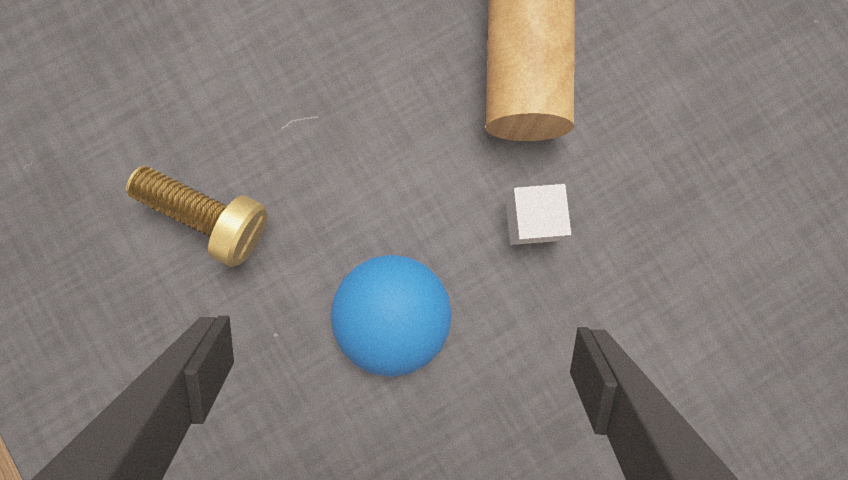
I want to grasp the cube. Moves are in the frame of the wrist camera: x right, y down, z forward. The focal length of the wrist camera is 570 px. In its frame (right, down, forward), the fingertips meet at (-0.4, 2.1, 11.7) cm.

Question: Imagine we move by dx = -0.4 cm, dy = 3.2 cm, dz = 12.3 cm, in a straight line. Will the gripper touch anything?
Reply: No

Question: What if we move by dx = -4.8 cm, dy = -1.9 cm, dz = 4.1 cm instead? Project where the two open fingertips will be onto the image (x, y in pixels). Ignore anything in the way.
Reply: (110, 245) and (363, 254)

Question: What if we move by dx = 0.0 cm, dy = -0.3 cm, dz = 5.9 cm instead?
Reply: (297, 294) and (523, 302)

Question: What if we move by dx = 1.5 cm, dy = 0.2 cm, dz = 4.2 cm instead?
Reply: (335, 321) and (585, 329)
